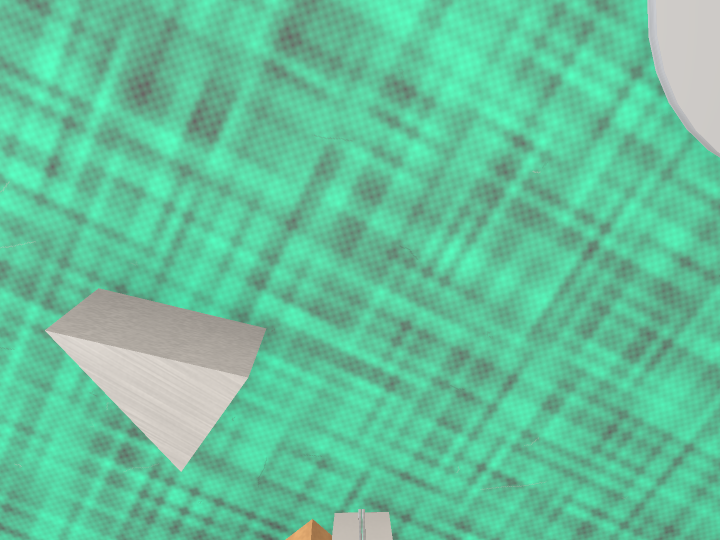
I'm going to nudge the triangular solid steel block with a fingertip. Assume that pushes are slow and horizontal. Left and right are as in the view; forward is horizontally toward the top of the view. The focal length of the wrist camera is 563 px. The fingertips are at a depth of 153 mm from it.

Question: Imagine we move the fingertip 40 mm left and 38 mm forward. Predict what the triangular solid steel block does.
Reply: It slides along with almost no turn.
